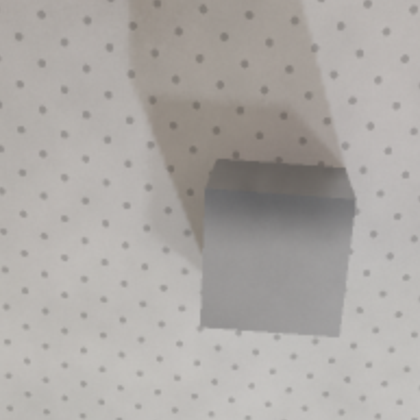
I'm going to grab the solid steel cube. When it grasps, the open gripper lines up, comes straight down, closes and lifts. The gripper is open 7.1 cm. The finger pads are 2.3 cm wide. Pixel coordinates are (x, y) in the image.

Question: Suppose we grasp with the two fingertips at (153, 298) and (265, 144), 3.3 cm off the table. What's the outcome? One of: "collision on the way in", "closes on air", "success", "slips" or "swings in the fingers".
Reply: slips
